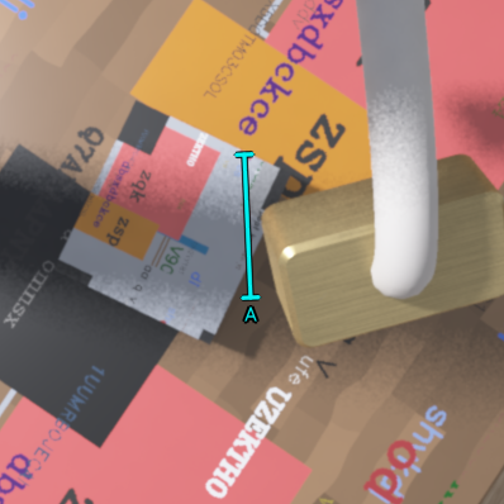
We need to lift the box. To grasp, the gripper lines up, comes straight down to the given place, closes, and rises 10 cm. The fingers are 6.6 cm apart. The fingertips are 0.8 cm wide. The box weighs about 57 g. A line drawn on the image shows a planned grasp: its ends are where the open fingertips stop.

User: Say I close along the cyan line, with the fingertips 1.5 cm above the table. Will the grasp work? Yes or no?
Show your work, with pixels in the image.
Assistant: Open fingertips: (244, 154) and (250, 297)
Way in: a finger hits the box at (237, 148).
Answer: No
